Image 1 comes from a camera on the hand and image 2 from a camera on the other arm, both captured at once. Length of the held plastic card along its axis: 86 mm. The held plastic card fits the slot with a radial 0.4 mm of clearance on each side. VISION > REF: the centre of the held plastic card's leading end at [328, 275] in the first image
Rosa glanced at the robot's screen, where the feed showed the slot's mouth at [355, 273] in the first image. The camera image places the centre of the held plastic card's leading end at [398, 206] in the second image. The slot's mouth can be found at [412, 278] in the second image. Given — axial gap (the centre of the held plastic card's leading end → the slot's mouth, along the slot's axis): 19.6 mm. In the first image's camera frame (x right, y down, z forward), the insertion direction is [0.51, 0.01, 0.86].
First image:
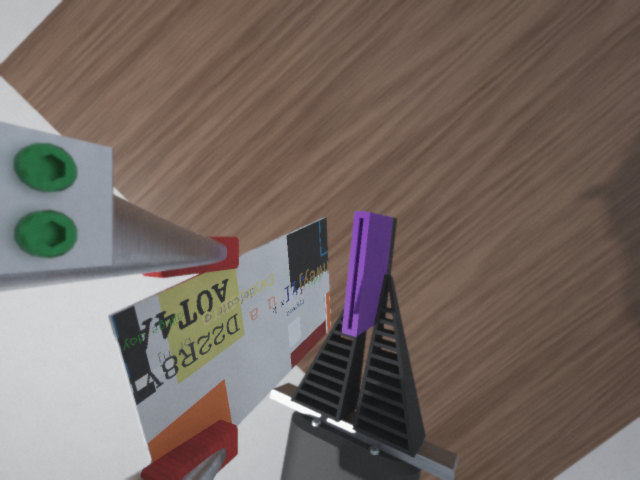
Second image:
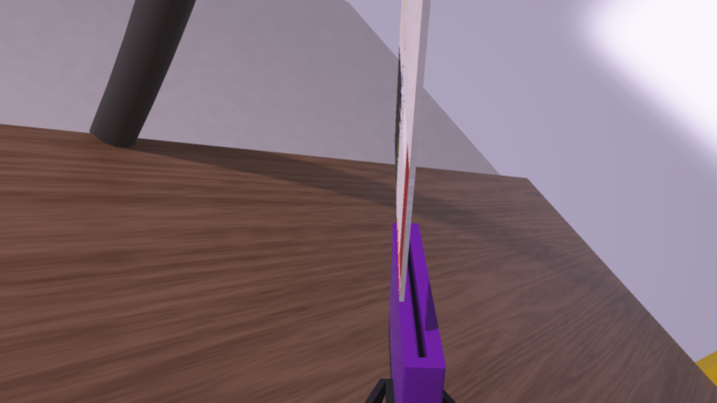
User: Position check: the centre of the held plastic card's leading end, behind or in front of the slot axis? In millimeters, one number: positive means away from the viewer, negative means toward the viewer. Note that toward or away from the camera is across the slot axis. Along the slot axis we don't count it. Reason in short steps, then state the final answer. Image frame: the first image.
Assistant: The first image: tip at [328, 275], slot at [355, 273]
The second image: tip at [398, 206], slot at [412, 278]
Let g be the gap along the axis, d the offset away from the first image's camera, and s the offset downward in the first image
s ≈ -1.4 mm
In the first image it looks 12.0 mm out along the axis: 0.42 g + 0.91 d + 0.01 s = 12.0
In the second image it looks 16.1 mm out along the axis: 0.84 g - 0.24 d - 0.49 s = 16.1
Solving: g = 19.5 mm, d = 4.2 mm
Answer: 4.2
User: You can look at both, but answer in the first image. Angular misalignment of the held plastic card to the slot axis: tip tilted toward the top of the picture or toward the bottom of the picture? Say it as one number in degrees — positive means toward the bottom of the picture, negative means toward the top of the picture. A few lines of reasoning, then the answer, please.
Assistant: Tip at [328, 275]
50 mm back along its center line: [249, 335]
If it were straight, that would be at [249, 290]
The difference has a component of 45.4 px toward the bottom of the picture
At about 3.24 px/mm, that's 45.4 / 3.24 = 14.0 mm
Its back end leans asin(14.0 / 50) = 16° that way, so its tip points toward the top of the picture
Answer: -16
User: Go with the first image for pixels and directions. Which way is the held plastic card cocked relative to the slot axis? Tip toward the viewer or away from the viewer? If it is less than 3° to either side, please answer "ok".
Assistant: Toward
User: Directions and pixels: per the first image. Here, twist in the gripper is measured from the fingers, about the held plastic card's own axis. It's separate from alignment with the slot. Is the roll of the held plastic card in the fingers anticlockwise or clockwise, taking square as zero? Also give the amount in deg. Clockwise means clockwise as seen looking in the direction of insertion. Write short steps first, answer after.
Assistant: Across its tip, its midline runs from [326, 220] to [330, 325]
Square in the fingers, that would run from [320, 219] to [335, 327]
So it's rolled about 7° clockwise
Answer: Clockwise, 7°
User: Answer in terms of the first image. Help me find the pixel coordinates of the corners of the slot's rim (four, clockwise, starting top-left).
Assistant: [360, 219], [363, 219], [351, 327], [348, 326]
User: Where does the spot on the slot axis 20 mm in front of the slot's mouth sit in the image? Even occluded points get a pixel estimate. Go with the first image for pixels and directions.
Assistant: [336, 277]
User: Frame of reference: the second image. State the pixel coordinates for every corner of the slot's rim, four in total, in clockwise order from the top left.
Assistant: [403, 228], [409, 228], [427, 353], [418, 353]
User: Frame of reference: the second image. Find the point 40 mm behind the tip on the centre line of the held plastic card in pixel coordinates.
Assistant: [408, 38]
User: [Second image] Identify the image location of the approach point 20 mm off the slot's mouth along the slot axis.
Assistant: [417, 205]
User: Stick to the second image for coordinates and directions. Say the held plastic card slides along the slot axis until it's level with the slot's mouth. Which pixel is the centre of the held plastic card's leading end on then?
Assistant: [395, 277]
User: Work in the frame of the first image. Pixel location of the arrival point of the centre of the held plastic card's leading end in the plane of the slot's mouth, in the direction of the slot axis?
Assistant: [347, 272]
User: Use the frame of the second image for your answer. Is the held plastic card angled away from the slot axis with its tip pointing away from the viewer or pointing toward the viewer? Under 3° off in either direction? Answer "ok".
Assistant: Away
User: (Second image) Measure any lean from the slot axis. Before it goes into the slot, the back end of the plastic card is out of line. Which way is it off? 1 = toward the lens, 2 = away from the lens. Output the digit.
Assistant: 1
